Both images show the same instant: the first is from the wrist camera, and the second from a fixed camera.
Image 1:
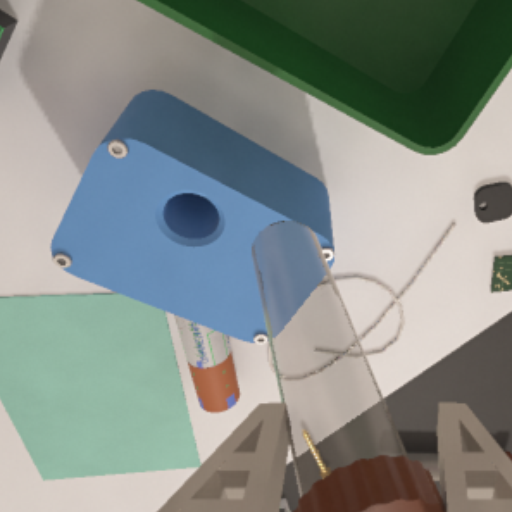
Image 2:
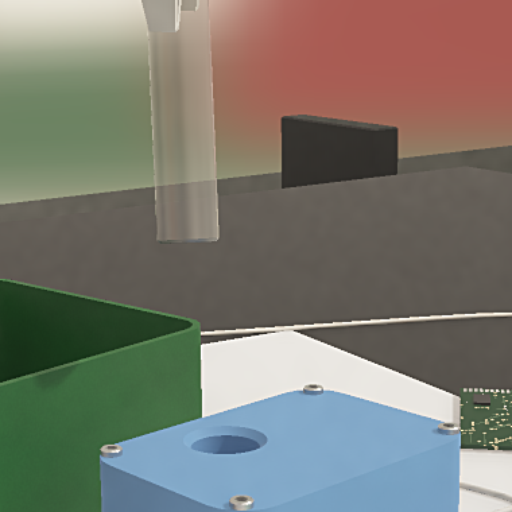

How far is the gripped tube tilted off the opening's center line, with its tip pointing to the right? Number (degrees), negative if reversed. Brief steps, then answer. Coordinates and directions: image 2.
Tip at (188, 242)
50 mm back along its center line: (180, 64)
If it were straight, that would be at (183, 63)
The difference has a component of 3.8 px to the left
At about 3.6 px/mm, that's 3.8 / 3.6 = 1.1 mm
Its back end leans asin(1.1 / 50) = 1° that way, so its tip points to the right
Answer: 1
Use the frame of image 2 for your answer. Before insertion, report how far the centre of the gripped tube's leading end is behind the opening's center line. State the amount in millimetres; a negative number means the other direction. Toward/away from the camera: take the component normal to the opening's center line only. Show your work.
Image 2: tip at (188, 242), opening at (225, 439)
Image 1: tip at (285, 248), opening at (190, 219)
Let g be the gap along the axis, d the offset away from image 2's camera, and s the offset to the right in image 2
s ≈ -8.9 mm
In image 2 it looks 55.7 mm out along the axis: 0.94 g + 0.33 d = 55.7
In image 1 it looks 24.3 mm across the axis (right is positive): 0.8 d + 0.6 s = 24.3
Solving: g = 46.2 mm, d = 37.0 mm
Answer: 37.0
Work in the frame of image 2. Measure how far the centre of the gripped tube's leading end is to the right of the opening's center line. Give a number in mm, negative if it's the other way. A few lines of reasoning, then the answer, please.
Tip at (188, 242), opening at (225, 439)
Gap along the axis ≈ 46.2 mm
Pushed straight in, it lands at (192, 397)
Its miss has a component of 32.1 px to the left
Scale that way ≈ 3.61 px/mm
Offset = 32.1 / 3.61 = 8.9 mm
Answer: -8.9
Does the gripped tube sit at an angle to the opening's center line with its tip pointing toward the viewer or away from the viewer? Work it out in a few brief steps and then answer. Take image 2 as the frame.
If it were straight, the gripped tube would be seen about 79° from end-on
It's seen about 89° from end-on
Its back end leans 89 - 79 = 10° away from the viewer, so its tip points toward the viewer
Answer: toward
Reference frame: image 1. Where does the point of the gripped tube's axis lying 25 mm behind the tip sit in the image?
(301, 302)
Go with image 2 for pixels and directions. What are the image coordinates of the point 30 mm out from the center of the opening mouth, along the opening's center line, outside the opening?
(223, 330)
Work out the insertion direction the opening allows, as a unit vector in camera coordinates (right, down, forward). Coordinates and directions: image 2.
[0.04, 0.97, 0.23]
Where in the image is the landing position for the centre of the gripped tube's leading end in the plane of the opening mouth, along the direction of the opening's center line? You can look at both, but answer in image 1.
(287, 170)
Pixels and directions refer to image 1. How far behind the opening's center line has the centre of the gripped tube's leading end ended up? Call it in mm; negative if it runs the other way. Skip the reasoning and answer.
-25.7
